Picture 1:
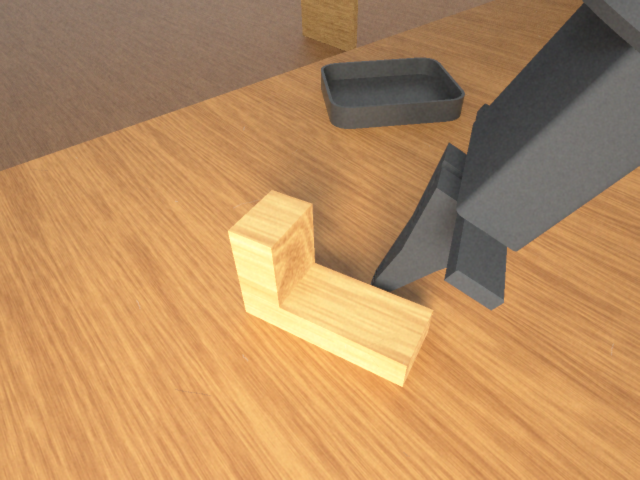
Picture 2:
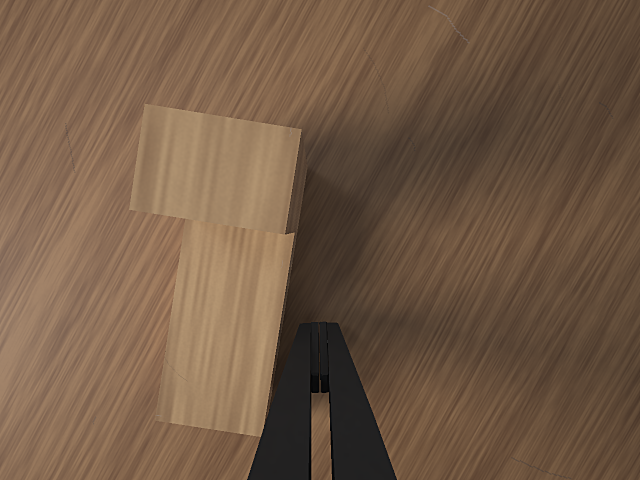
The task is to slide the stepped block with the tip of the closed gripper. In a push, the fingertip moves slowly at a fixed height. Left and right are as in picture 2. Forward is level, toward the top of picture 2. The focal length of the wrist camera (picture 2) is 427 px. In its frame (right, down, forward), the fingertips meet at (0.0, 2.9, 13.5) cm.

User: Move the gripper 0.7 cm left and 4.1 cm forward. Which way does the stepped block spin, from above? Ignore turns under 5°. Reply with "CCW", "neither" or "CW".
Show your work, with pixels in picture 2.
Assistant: The push goes from (319, 330) to (296, 198).
In picture 2, it goes mostly up.
The center of mass is at (234, 252). Projected to the push's height, it's at (242, 250).
The push's line passes right of the center of mass.
Pushing up, right of the center of mass, turns it counterclockwise.
Answer: CCW
